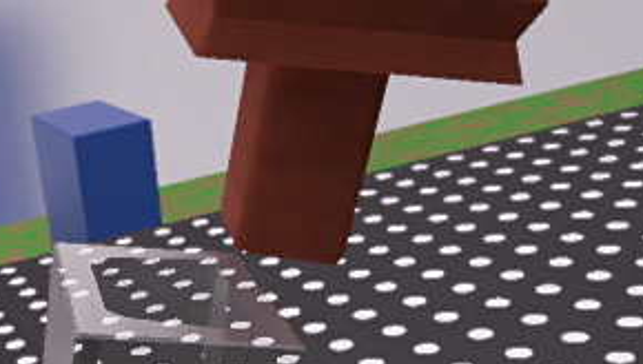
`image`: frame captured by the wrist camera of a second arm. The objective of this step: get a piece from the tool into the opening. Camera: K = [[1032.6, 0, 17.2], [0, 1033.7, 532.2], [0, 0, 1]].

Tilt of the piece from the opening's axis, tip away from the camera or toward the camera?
Away

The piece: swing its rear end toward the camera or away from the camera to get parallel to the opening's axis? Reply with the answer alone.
Away

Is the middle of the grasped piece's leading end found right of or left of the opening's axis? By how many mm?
Right, 12.2 mm

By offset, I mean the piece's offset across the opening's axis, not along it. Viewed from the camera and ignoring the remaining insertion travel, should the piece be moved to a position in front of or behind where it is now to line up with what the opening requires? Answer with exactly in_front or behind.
in_front

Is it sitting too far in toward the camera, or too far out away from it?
Too far out away from it
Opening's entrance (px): [166, 288]
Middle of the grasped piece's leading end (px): [276, 234]
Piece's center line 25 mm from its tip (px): [319, 31]
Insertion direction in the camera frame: [-0.07, 0.85, 0.52]
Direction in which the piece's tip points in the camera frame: [-0.07, 0.83, 0.55]
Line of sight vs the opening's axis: 72.8 deg
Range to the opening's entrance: 12.4 cm
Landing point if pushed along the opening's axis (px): [274, 241]
